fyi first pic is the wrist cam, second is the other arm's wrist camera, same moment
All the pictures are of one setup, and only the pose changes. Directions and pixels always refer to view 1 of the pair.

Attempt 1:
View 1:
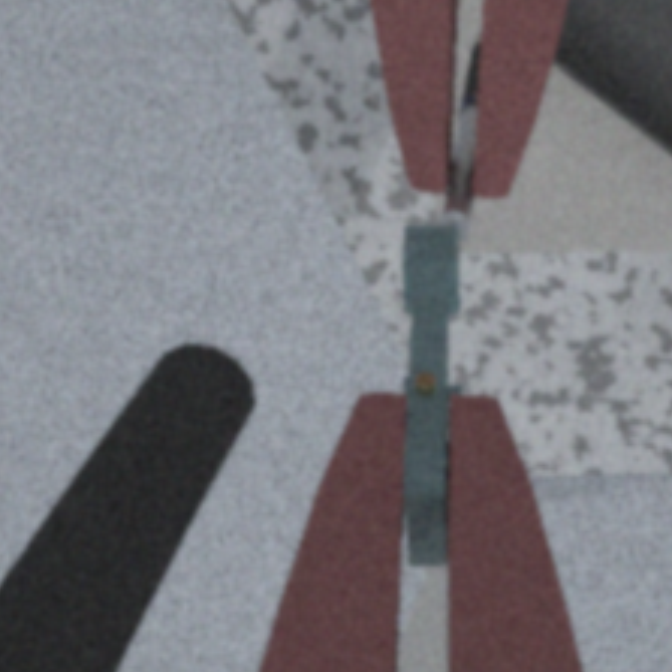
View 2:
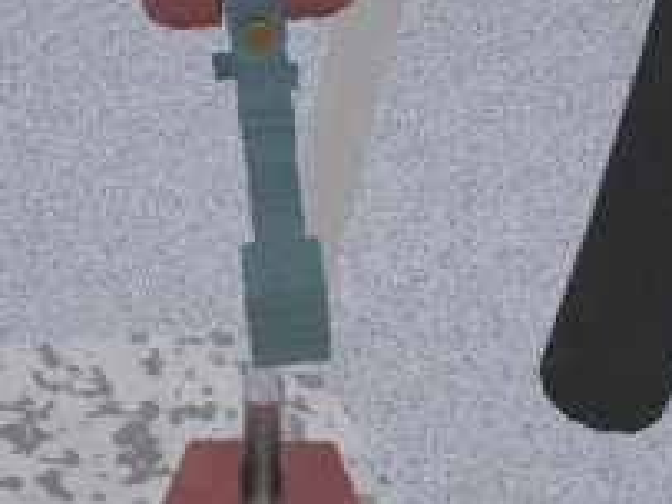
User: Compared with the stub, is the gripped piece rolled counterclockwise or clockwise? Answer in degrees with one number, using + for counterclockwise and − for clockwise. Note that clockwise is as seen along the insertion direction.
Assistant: 3
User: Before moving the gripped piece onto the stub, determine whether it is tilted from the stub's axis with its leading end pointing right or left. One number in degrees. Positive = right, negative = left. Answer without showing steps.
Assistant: -6
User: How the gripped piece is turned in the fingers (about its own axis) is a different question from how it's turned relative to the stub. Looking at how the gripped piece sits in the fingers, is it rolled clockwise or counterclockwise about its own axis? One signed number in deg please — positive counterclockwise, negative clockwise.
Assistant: 3
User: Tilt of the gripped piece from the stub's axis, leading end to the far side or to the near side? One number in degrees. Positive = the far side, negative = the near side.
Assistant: 4
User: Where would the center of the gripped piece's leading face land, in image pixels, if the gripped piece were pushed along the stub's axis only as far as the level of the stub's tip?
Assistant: [437, 227]

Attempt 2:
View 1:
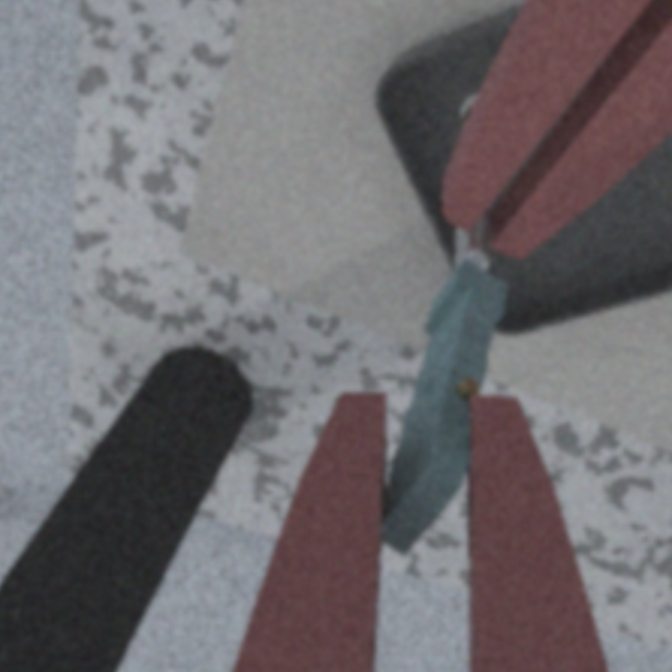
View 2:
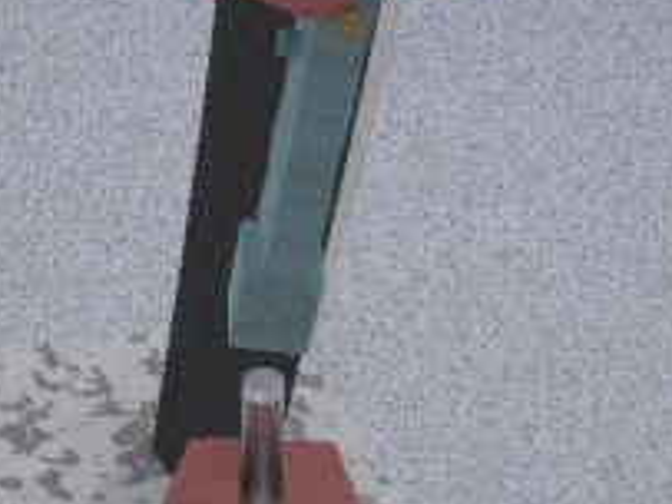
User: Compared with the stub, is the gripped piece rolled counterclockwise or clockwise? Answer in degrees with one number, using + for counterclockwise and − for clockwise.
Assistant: 2
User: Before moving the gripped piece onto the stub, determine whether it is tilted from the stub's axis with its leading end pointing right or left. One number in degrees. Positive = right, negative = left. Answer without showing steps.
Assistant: 5
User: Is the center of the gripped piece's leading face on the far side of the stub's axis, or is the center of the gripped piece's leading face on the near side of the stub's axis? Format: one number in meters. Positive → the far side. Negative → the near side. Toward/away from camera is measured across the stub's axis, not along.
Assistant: -0.0001
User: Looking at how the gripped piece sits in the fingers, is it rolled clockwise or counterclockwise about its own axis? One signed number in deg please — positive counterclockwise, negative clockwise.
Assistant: -30
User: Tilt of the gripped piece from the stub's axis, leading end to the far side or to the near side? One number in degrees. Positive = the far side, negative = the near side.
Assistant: 8
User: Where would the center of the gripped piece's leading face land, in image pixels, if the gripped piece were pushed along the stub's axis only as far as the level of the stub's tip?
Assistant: [470, 267]
